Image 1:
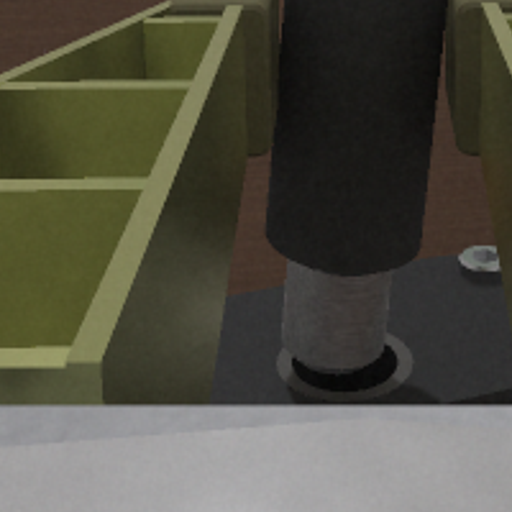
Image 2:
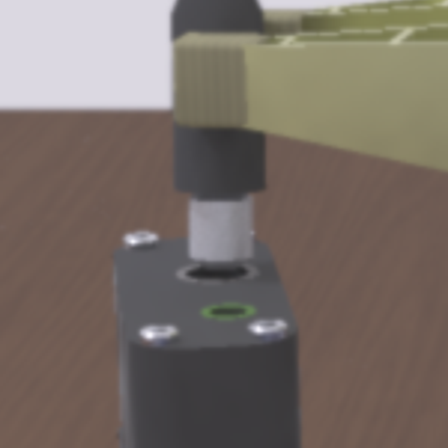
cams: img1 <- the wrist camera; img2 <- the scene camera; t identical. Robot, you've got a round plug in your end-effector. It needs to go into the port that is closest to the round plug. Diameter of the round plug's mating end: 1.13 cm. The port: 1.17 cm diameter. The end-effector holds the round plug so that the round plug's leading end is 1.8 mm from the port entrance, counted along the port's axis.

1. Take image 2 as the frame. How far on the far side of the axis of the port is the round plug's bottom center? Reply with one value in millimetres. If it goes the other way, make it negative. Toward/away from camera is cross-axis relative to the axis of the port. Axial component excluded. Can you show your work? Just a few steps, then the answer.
Image 2: bottom at (221, 265), port at (217, 272)
Image 1: bottom at (331, 353), port at (344, 361)
Let g be the gap along the axis, d the offset away from image 2's camera, and s the offset to the right in image 2
s ≈ 0.9 mm
In image 2 it looks 1.3 mm out along the axis: 0.97 g + 0.25 d = 1.3
In image 1 it looks -1.4 mm across the axis (right is positive): 0.96 d + 0.28 s = -1.4
Solving: g = 1.8 mm, d = -1.7 mm
So: -1.7

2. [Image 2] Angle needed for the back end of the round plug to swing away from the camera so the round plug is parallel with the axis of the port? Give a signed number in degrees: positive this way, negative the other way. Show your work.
If it were straight, the round plug would be seen about 76° from end-on
It's seen about 82° from end-on
Its back end leans 82 - 76 = 6° away from the camera, so its bottom points toward the camera
So: -6

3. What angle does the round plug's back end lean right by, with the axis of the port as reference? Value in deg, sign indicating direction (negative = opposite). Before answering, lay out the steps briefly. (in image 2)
Bottom at (221, 265)
30 mm back along its center line: (218, 100)
If it were straight, that would be at (214, 103)
The difference has a component of 4.4 px right
At about 5.62 px/mm, that's 4.4 / 5.62 = 0.8 mm
Its back end leans asin(0.8 / 30) = 2° that way, so its bottom points left
So: 2
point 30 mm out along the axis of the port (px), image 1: (341, 104)
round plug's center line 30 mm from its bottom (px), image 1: (356, 94)
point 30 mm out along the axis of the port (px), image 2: (210, 111)
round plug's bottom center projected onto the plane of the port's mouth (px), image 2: (222, 275)
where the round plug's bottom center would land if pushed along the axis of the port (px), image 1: (331, 368)

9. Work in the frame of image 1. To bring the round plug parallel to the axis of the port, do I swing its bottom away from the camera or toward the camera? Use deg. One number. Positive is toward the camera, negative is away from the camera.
0

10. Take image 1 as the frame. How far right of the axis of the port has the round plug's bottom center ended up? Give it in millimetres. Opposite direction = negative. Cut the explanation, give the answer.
-1.4

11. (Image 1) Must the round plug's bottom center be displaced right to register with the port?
yes
